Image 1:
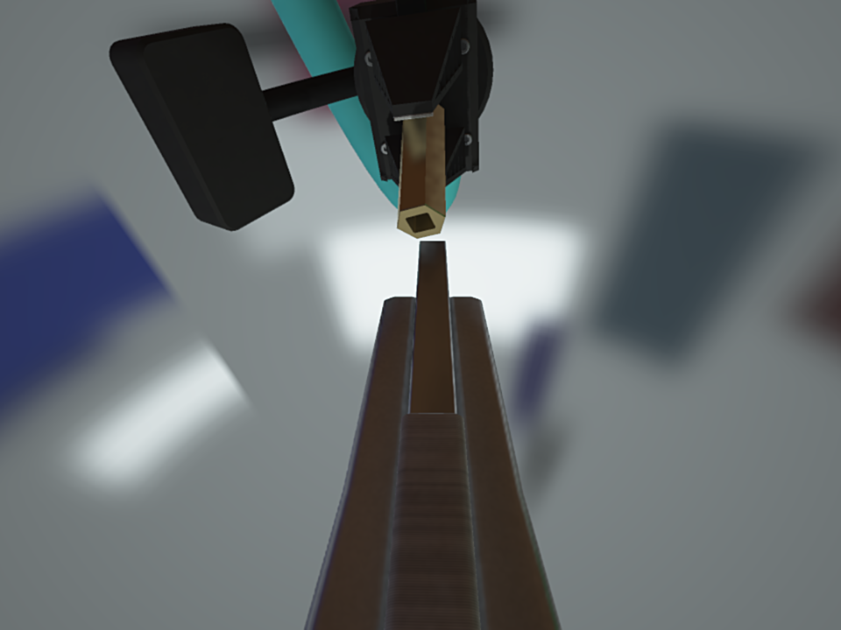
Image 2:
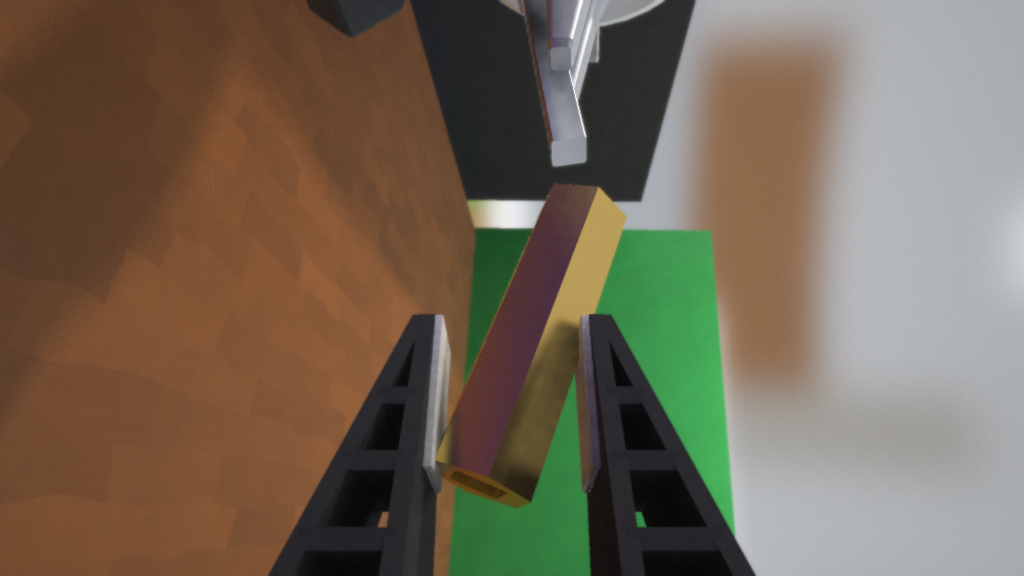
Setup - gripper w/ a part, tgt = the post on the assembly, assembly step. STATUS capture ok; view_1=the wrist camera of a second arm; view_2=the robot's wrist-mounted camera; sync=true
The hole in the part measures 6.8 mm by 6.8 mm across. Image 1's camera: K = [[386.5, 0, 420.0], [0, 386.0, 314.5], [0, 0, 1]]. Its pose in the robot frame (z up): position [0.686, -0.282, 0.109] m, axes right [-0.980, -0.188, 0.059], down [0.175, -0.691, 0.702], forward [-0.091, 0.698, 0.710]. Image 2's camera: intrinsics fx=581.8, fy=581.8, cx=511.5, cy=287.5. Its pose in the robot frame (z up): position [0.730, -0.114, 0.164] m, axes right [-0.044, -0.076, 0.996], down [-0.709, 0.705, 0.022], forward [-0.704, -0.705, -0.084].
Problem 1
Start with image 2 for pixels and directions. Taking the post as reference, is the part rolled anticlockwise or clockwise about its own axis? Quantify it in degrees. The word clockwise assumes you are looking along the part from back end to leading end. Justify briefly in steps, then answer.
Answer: Across its leading end, its midline runs from (547, 195) to (618, 227)
Matched to the post, that would run from (546, 203) to (621, 219)
So it's rolled about 19° clockwise
Answer: clockwise, 19°

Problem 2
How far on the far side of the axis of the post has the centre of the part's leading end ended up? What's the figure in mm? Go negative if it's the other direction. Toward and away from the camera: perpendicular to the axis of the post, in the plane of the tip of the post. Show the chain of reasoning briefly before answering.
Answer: Image 2: leading end at (583, 211), post at (569, 152)
Image 1: leading end at (420, 223), post at (432, 252)
Let g be the gap along the axis, d the offset away from image 2's camera, and s the offset to the right in image 2
s ≈ 0.2 mm
In image 2 it looks 9.7 mm out along the axis: 0.7 g + 0.71 d = 9.7
In image 1 it looks -3.3 mm across the axis (right is positive): 0.99 d - 0.14 s = -3.3
Solving: g = 17.2 mm, d = -3.3 mm
Answer: -3.3
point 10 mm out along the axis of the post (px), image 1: (432, 235)
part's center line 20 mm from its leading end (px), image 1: (421, 171)
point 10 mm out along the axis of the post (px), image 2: (577, 192)
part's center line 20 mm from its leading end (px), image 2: (544, 313)
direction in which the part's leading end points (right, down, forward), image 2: [0.35, -0.80, 0.48]
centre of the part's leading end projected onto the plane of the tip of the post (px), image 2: (567, 138)
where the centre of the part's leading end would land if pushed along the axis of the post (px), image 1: (418, 251)
